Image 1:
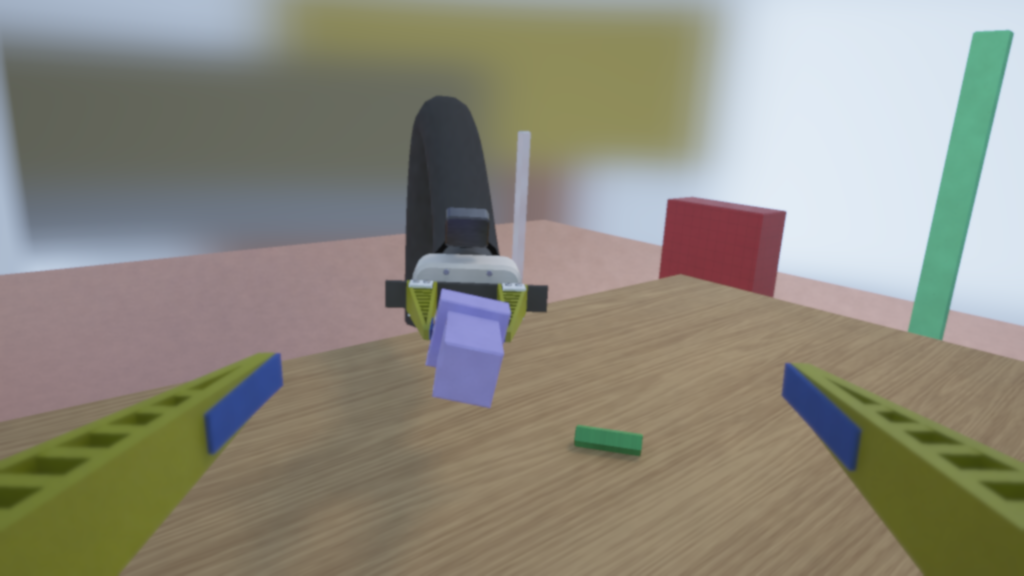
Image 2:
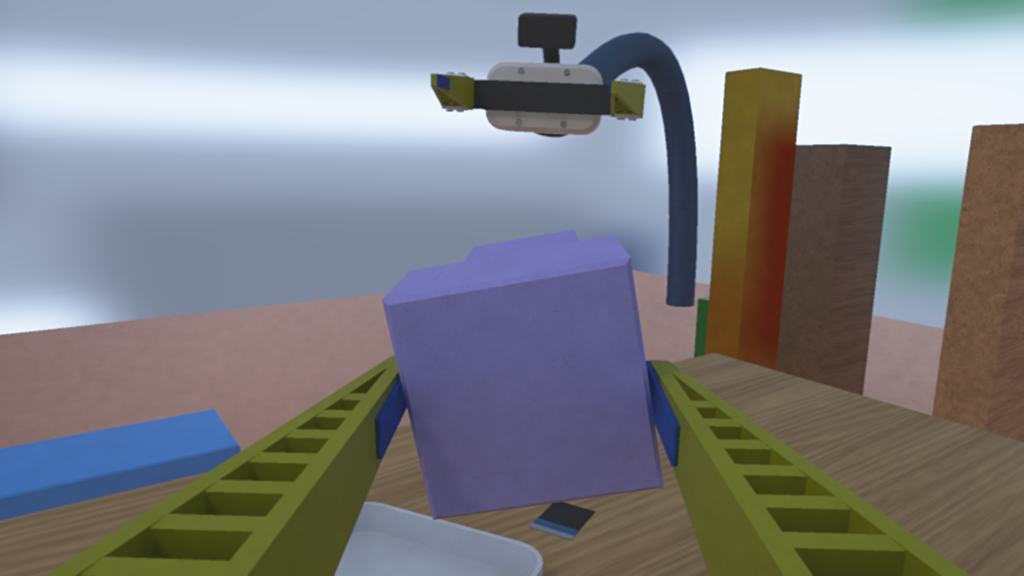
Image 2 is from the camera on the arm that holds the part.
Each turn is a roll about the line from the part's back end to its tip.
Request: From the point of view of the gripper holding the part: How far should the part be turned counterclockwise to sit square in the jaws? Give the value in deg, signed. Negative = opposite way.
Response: -11
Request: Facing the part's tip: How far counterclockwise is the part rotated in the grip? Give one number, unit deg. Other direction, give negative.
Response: -11
